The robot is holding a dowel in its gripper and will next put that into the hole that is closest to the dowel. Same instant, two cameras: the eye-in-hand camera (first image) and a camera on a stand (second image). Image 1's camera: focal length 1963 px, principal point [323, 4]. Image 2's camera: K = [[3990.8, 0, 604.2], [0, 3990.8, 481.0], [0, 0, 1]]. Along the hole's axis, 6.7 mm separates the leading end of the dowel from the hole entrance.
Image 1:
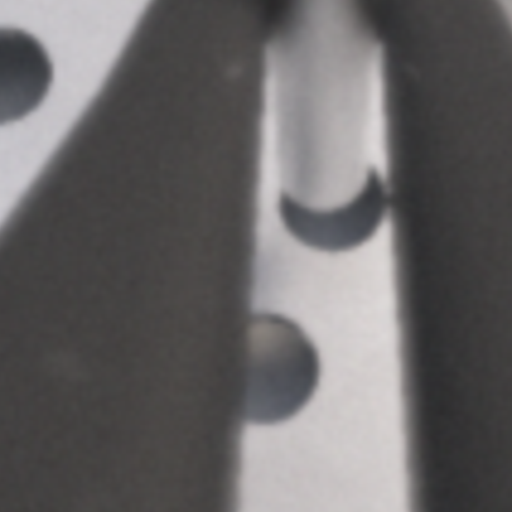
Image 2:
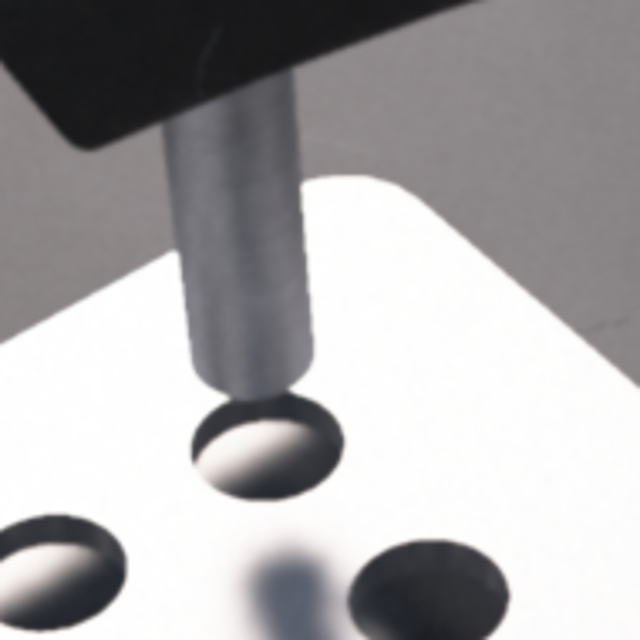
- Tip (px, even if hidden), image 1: [322, 170]
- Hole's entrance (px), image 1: [332, 199]
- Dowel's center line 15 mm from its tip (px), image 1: [323, 88]
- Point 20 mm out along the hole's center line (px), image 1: [334, 95]
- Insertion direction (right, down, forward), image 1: [0.00, 0.42, 0.91]
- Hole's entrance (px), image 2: [267, 445]
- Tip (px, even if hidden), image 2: [253, 365]
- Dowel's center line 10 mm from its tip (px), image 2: [239, 219]
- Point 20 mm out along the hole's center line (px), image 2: [239, 157]
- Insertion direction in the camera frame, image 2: [0.01, 0.68, 0.73]
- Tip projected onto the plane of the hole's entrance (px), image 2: [262, 456]
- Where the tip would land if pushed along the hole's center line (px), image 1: [322, 202]
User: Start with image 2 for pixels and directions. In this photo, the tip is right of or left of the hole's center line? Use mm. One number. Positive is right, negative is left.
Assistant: -0.3
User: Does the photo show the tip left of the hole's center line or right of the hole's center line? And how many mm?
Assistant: 0.3 mm left
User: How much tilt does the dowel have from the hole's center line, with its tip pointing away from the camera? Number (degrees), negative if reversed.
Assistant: 0
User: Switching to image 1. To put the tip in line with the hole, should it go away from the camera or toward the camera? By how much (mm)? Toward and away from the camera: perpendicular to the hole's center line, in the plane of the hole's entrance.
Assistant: 0.2 mm away
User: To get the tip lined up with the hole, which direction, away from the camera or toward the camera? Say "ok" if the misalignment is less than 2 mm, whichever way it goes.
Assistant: ok
